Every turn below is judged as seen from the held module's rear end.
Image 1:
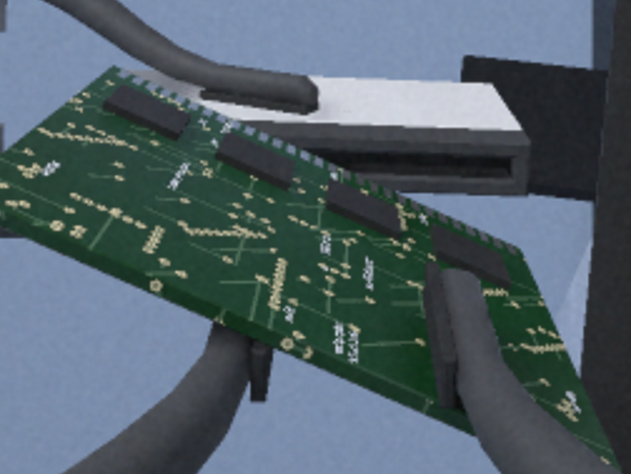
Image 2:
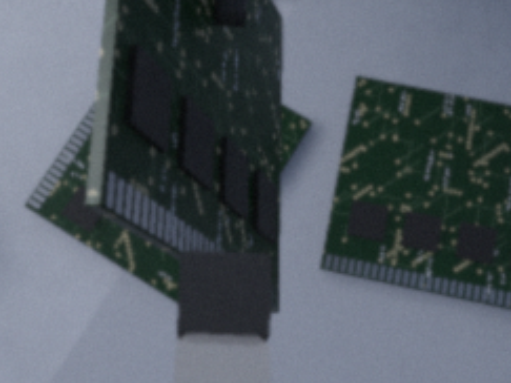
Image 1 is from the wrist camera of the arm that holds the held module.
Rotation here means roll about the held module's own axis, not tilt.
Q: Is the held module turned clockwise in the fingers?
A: yes
